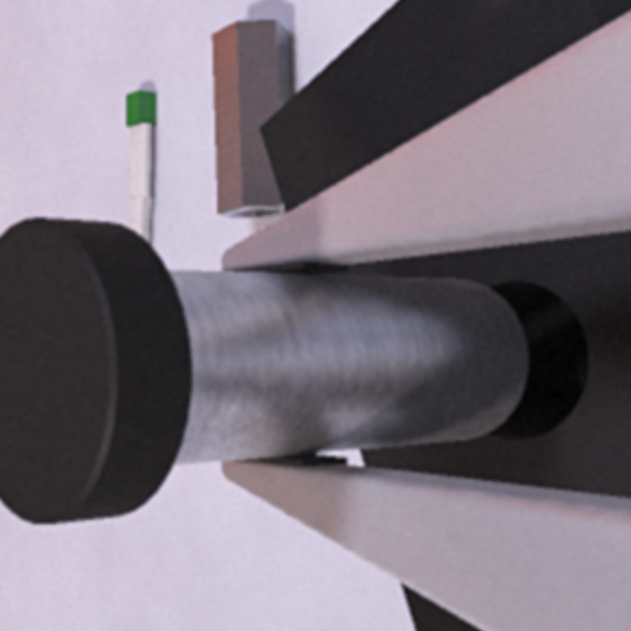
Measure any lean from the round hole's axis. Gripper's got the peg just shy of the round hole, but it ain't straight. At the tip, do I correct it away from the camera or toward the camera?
Toward

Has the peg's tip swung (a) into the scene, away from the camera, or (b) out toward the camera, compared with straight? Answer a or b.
a

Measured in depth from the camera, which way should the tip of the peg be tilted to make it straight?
Toward the camera

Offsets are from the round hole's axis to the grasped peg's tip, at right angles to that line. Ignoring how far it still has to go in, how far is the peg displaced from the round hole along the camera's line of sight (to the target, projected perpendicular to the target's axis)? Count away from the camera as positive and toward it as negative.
+2.2 mm

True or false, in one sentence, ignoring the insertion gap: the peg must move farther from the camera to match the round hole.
False, it must not move farther from the camera.
